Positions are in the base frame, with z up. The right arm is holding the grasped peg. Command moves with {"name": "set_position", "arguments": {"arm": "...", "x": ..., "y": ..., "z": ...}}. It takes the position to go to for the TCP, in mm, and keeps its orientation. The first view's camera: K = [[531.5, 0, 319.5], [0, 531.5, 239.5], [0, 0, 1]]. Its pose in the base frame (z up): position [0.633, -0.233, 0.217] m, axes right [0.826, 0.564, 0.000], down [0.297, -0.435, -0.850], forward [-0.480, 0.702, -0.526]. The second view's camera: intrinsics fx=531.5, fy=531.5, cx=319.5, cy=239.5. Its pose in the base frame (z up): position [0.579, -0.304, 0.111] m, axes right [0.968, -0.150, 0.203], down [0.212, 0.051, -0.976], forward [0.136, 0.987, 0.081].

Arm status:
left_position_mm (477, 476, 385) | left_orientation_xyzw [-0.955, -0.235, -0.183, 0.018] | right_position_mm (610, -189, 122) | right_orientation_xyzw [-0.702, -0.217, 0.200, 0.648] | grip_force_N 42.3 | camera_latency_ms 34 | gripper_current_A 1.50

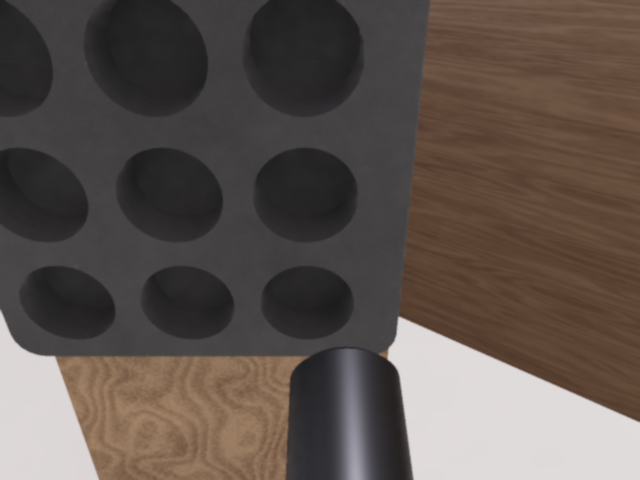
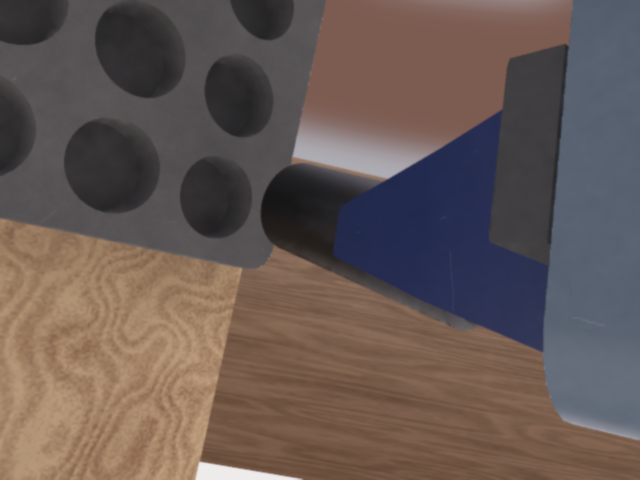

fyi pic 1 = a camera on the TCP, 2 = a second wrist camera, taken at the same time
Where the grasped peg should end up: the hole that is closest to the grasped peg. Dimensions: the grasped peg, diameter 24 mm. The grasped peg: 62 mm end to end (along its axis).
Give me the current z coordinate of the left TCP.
385
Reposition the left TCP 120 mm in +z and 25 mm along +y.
{"name": "set_position", "arguments": {"arm": "left", "x": 477, "y": 501, "z": 505}}
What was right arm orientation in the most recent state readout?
[-0.702, -0.217, 0.200, 0.648]
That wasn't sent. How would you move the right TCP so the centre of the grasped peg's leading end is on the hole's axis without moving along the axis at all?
{"name": "set_position", "arguments": {"arm": "right", "x": 603, "y": -194, "z": 122}}
